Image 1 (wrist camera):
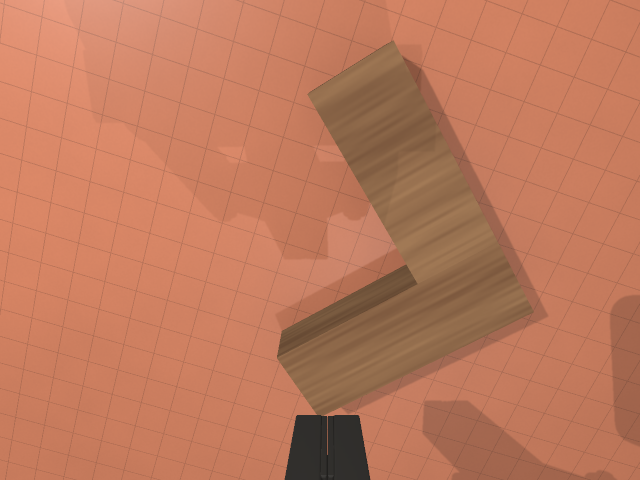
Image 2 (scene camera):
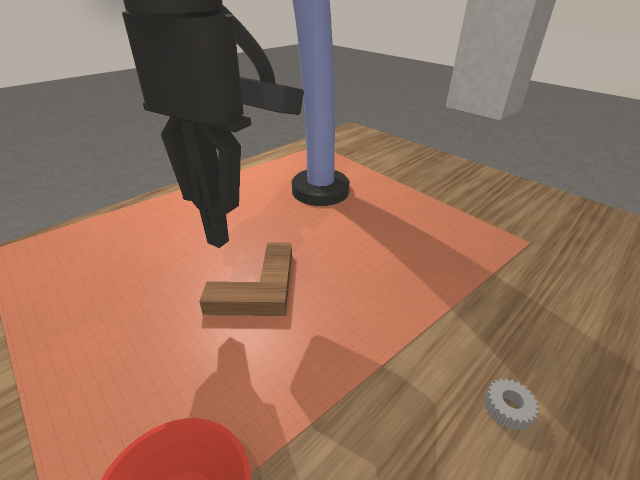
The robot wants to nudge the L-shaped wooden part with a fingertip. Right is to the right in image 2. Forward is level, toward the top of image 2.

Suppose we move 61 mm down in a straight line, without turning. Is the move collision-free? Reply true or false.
false
